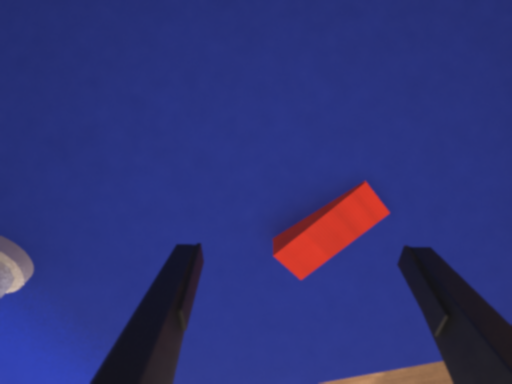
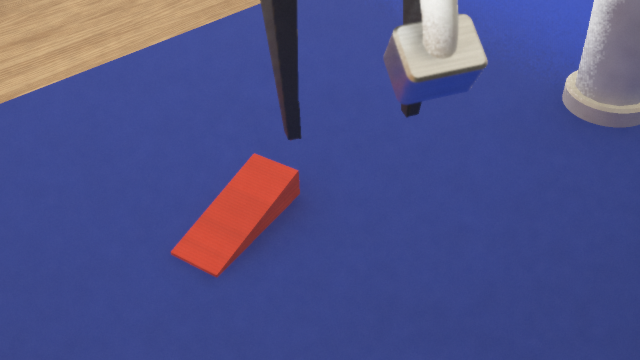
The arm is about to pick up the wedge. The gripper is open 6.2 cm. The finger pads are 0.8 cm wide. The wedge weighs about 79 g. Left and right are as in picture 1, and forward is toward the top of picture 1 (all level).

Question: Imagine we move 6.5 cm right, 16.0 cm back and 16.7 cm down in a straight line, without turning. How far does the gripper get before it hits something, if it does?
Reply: About 22.2 cm
